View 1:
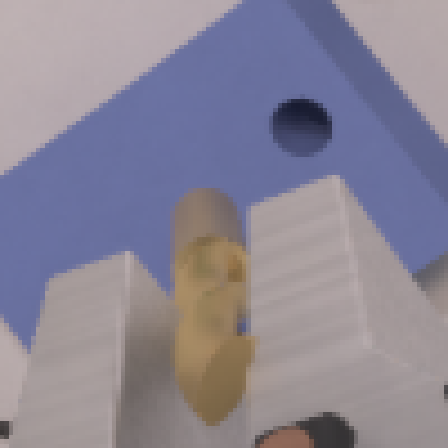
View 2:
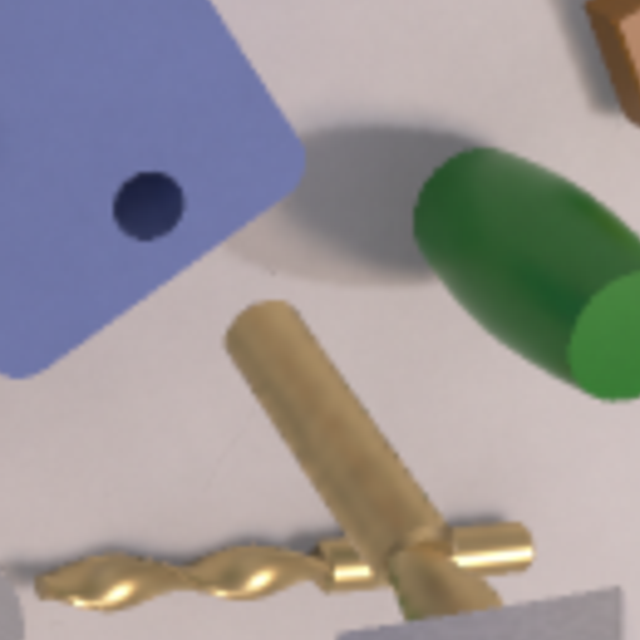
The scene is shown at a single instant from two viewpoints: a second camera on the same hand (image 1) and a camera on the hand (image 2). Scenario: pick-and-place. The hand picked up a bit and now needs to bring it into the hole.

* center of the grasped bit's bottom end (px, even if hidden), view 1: (205, 218)
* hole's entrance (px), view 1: (301, 127)
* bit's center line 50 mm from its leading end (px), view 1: (217, 315)
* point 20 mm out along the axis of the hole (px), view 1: (269, 164)
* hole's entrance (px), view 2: (148, 206)
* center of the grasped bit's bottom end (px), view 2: (258, 326)
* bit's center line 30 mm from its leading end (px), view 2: (405, 543)
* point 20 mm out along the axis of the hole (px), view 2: (202, 273)
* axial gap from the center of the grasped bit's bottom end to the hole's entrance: 40.3 mm
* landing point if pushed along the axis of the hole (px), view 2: (140, 181)
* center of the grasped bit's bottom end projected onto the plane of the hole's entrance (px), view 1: (279, 135)
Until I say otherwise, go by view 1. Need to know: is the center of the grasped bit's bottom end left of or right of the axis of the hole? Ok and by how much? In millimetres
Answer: left, 3.1 mm
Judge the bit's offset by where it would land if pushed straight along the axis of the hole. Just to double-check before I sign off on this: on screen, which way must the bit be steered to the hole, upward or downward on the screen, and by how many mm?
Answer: Upward, 1.3 mm
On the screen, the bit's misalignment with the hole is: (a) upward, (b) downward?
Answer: (b) downward
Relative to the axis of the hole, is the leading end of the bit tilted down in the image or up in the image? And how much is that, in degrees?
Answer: down, 7.4°
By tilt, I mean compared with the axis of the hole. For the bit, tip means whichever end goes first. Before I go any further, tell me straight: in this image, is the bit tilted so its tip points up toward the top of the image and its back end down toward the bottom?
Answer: No
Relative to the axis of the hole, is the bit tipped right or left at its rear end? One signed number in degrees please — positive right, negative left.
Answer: 15.7
